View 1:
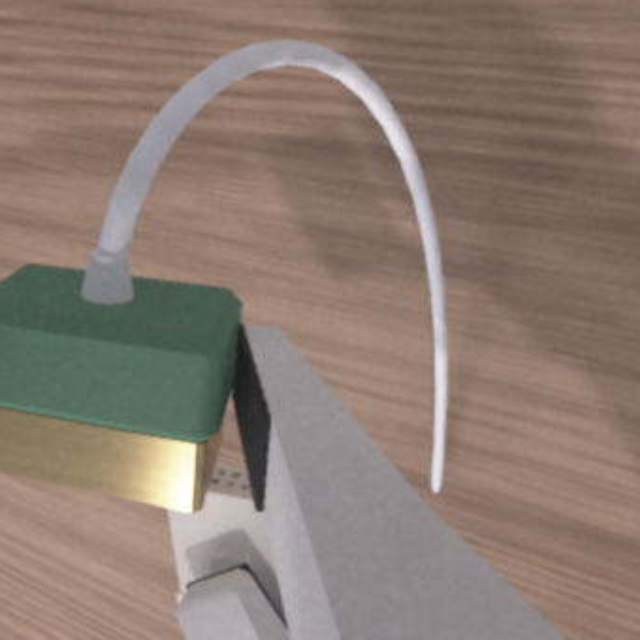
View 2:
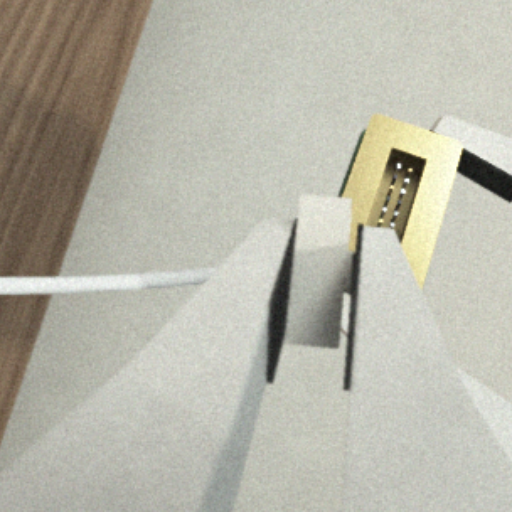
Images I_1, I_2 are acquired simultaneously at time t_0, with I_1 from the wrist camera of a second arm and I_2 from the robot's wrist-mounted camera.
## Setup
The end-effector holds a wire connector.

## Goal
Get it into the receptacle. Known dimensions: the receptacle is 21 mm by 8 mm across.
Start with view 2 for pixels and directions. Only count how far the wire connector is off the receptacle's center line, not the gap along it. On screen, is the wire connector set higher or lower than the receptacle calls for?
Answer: lower
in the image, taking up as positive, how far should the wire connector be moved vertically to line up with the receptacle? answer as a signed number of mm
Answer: +15.3 mm
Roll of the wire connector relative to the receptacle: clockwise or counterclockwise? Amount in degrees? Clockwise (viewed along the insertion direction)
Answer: counterclockwise, 14 degrees
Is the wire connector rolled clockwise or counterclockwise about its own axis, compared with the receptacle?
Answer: counterclockwise
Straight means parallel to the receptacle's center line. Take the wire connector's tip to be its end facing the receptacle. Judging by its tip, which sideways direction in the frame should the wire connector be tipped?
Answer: Left
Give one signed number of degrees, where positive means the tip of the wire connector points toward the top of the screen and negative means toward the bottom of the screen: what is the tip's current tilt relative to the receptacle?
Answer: 10
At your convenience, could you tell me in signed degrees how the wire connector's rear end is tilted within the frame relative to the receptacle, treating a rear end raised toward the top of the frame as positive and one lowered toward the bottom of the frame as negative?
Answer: -10°
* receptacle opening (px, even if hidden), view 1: (101,448)
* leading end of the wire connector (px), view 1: (232,479)
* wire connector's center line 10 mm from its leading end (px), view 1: (241,538)
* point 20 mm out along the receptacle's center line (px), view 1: (96,567)
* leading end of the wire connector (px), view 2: (326,267)
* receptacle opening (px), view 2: (395,198)
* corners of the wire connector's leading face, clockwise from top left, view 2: (311,210), (351,213), (341,328), (300,324)
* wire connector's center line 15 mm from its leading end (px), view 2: (321,268)
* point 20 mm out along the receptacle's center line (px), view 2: (409,166)
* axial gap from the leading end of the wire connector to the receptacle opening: 6.1 mm
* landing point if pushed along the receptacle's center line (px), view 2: (325,273)
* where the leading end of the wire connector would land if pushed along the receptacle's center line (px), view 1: (235,443)
